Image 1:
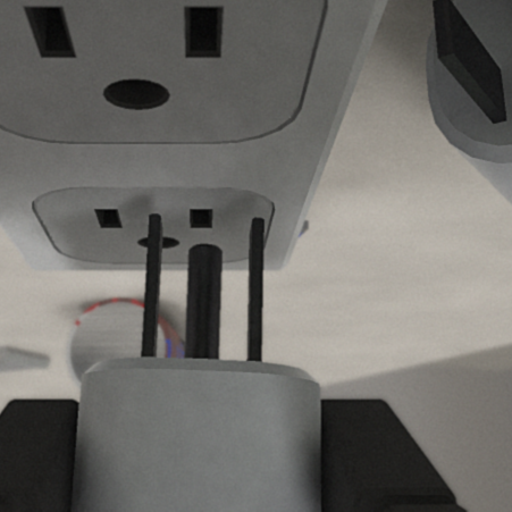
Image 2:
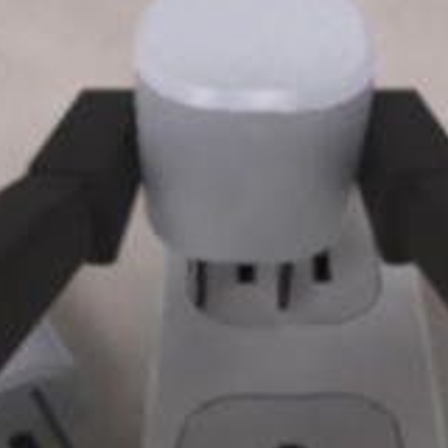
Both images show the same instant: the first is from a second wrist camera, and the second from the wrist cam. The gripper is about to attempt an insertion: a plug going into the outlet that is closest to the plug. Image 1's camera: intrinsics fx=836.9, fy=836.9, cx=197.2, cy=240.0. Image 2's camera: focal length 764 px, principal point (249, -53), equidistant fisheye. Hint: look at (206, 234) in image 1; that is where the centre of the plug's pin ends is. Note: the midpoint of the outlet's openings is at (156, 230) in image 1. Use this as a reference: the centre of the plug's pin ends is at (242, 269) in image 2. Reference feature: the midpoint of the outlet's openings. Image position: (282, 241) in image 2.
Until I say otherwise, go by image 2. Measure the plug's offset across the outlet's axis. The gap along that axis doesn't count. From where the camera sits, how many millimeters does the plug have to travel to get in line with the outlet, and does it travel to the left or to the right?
6.7 mm, to the right
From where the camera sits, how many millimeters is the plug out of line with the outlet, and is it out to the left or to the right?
6.7 mm, to the left
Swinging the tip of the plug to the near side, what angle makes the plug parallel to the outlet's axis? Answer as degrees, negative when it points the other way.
-0.3
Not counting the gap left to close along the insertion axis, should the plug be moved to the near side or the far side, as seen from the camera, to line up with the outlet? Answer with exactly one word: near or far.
far
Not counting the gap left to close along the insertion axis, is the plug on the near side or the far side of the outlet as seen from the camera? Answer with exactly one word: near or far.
near
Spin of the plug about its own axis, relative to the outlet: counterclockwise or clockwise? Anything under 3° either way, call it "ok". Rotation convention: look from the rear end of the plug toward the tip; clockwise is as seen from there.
ok
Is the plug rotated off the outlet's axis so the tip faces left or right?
Left
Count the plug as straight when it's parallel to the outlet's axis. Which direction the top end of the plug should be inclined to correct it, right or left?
It should be inclined to the left.
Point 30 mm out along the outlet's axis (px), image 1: (153, 445)
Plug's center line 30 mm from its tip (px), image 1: (197, 469)
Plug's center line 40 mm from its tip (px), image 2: (252, 89)
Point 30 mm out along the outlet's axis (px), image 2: (288, 119)
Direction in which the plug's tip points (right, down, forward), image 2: [-0.04, 0.86, 0.51]
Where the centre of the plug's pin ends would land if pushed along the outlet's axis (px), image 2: (242, 281)
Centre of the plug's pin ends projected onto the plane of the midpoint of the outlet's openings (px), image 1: (206, 210)
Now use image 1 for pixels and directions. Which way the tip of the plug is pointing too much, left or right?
It points too much to the right.
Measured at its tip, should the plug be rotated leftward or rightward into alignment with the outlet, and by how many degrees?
Leftward, 2.2°
